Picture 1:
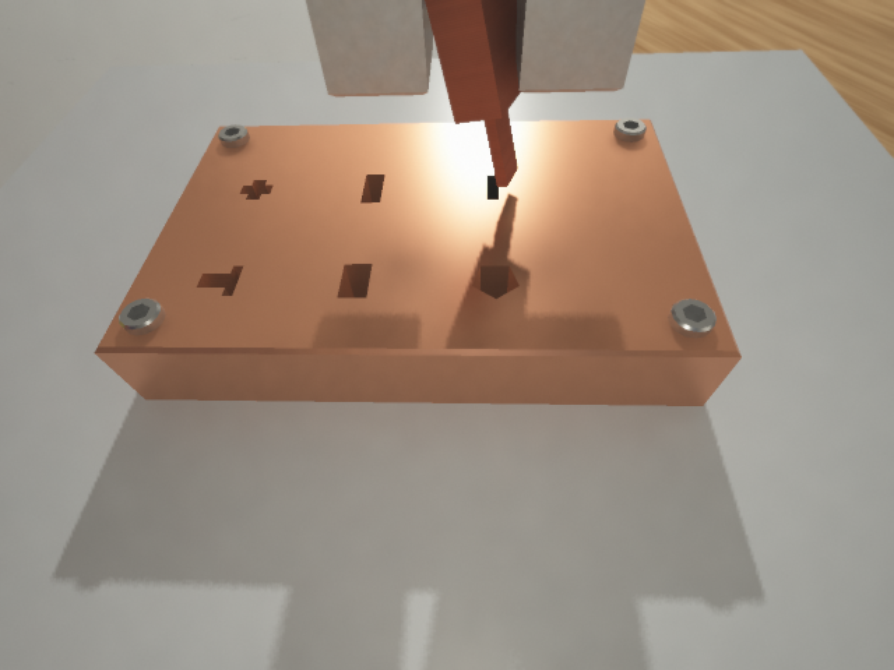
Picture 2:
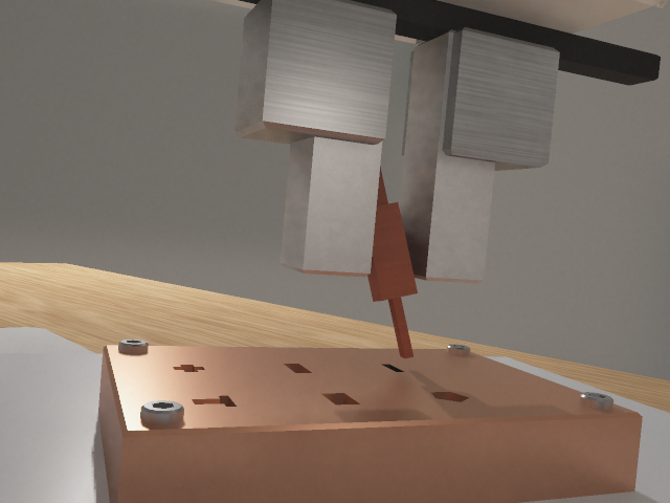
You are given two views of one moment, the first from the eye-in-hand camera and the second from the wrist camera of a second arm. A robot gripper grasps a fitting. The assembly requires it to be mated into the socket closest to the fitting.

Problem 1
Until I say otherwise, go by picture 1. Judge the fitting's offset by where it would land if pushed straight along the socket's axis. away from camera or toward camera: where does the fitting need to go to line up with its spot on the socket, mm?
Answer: away from camera, 0.9 mm

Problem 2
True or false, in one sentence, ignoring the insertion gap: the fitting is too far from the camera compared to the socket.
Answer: False, it is not too far from the camera.

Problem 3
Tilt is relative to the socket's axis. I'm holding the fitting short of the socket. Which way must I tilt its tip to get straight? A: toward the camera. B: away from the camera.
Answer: B

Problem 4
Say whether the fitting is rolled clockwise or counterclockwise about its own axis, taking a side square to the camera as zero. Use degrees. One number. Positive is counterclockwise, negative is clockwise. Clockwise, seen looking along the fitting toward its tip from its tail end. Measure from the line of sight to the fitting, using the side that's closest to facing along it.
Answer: -21

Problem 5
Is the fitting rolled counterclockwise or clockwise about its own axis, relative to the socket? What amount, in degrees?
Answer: 18° clockwise

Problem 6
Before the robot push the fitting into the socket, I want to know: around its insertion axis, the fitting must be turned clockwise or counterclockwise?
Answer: Counterclockwise

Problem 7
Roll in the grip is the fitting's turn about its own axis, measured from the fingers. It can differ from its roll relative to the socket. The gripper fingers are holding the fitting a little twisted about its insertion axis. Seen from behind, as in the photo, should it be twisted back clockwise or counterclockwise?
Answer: Counterclockwise

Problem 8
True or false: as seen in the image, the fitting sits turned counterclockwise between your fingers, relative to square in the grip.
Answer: False
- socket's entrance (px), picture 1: [492, 186]
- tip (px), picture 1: [508, 178]
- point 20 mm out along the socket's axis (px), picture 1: [497, 70]
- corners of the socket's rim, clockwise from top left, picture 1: [486, 175], [497, 175], [499, 199], [486, 199]
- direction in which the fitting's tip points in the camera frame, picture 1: [0.25, 0.73, 0.63]
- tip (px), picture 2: [406, 356]
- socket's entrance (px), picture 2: [392, 367]
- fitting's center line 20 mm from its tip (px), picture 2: [386, 263]
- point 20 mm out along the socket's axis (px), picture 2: [401, 273]
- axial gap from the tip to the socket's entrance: 2.6 mm
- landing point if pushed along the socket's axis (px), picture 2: [405, 369]
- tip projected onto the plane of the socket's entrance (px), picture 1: [507, 190]
